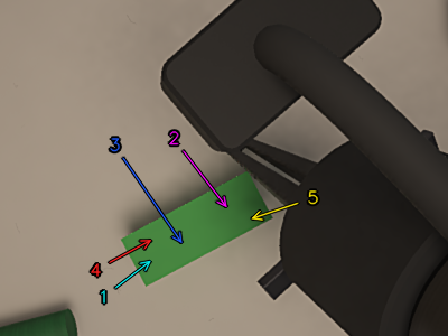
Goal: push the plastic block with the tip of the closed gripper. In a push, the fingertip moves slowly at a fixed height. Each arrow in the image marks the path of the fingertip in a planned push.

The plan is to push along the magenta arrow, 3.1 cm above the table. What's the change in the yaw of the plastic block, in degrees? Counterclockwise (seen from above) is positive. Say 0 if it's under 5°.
-26
